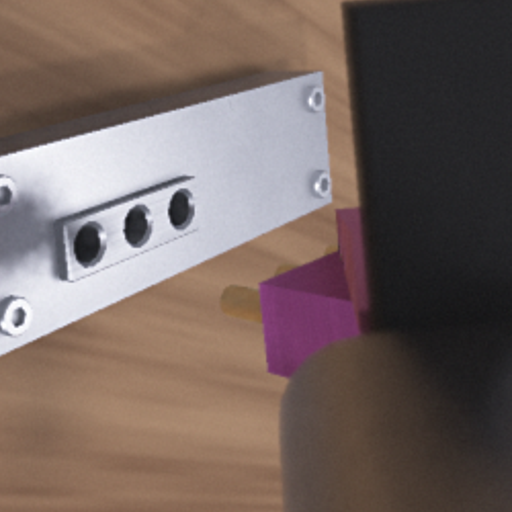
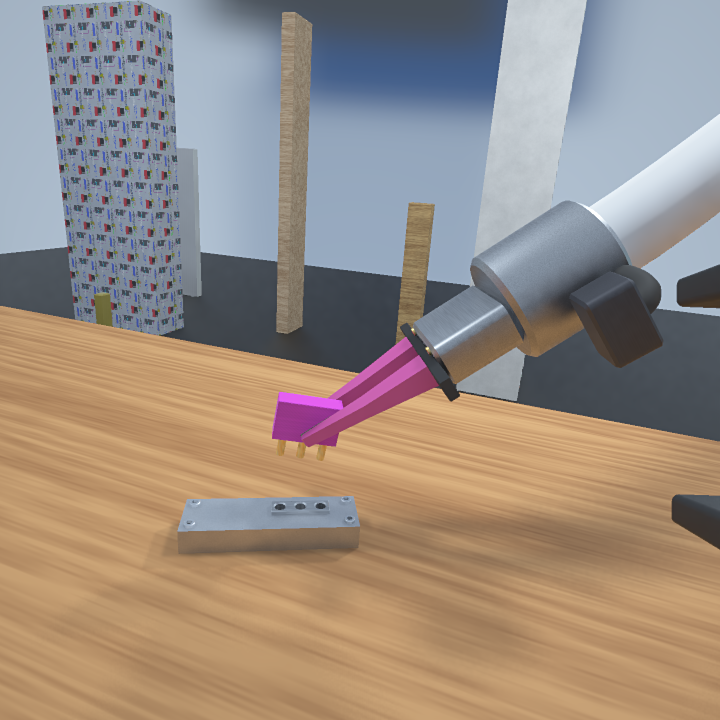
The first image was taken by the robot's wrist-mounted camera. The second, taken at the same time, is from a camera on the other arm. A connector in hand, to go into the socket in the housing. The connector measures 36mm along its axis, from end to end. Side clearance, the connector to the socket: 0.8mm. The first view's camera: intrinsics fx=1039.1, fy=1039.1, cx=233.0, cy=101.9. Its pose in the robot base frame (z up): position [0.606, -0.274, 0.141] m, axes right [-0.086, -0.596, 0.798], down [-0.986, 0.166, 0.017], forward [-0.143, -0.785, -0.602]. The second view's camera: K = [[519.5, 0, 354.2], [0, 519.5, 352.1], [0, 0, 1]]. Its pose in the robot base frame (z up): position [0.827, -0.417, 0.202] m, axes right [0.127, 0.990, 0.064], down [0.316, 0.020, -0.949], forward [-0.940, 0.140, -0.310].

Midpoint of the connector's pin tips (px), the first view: (284, 277)
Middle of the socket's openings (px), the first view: (138, 225)
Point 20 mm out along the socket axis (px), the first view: (228, 236)
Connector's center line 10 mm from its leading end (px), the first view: (332, 287)
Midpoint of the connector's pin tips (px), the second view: (300, 456)
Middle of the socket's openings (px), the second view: (300, 505)
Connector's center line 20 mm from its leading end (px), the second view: (306, 426)
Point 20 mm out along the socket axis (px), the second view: (301, 476)
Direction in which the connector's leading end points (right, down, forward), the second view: [-0.21, 0.93, 0.31]
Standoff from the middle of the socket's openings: 0.0297 m
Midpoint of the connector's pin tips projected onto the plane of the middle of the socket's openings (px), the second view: (298, 499)
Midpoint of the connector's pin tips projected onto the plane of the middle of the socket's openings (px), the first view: (145, 258)
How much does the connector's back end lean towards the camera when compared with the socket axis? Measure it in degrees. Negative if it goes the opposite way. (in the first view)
8
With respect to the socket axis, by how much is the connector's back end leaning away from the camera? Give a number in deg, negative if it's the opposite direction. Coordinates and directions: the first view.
-8
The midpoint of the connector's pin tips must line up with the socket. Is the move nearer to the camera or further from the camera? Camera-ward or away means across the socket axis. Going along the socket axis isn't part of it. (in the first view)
Nearer
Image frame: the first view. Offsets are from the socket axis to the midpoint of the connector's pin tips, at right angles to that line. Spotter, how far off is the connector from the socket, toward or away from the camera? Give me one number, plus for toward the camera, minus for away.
-3.1 mm
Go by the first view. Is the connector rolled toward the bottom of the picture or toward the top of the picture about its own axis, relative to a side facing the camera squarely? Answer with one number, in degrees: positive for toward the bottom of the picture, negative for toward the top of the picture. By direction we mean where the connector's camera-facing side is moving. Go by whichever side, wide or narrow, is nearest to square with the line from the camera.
23
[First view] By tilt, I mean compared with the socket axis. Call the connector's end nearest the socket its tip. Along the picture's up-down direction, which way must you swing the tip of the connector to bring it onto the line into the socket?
Downward
